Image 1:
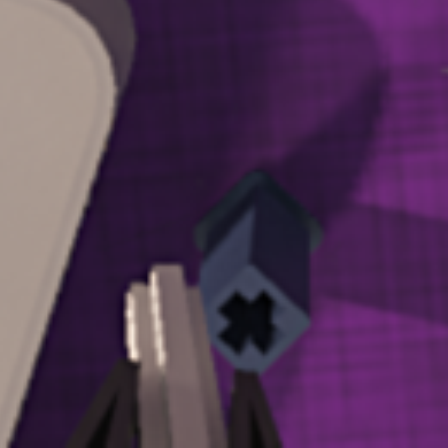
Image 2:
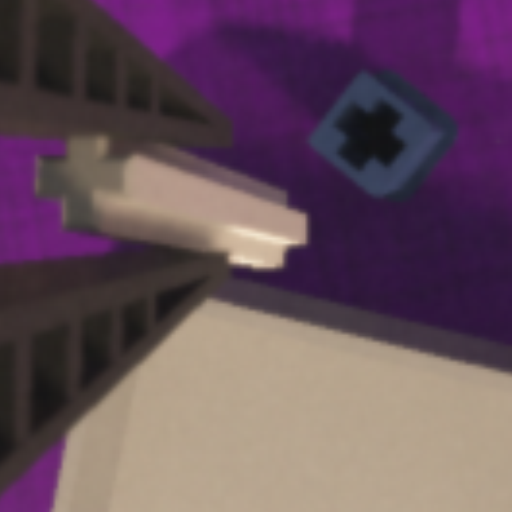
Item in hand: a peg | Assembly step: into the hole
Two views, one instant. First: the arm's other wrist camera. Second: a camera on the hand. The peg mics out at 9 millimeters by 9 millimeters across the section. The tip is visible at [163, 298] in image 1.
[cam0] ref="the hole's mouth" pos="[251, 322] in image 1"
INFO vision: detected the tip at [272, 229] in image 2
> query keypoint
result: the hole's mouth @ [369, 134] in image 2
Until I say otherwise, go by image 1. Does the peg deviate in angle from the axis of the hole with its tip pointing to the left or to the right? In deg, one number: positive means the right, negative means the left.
-8
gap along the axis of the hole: 1.5 cm

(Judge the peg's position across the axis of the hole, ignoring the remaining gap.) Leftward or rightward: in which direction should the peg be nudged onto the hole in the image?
Rightward

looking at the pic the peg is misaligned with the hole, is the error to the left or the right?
to the left
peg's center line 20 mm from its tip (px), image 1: [172, 369]

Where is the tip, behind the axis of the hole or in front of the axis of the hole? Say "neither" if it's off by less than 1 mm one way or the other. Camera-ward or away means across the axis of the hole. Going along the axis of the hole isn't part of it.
in front

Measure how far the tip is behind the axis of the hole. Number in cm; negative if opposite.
-1.0
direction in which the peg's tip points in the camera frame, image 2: [0.37, 0.14, 0.92]
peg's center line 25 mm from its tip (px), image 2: [203, 210]
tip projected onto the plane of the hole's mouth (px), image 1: [174, 245]
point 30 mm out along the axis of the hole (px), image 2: [334, 131]

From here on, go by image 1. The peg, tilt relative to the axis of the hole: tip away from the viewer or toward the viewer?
away

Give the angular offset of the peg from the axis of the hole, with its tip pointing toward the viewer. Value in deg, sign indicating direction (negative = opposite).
-5
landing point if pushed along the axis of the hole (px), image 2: [295, 222]

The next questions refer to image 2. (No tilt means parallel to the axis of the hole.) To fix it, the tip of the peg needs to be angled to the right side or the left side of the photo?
It needs to be angled to the left side.

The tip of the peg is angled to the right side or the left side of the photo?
It is angled to the right side.
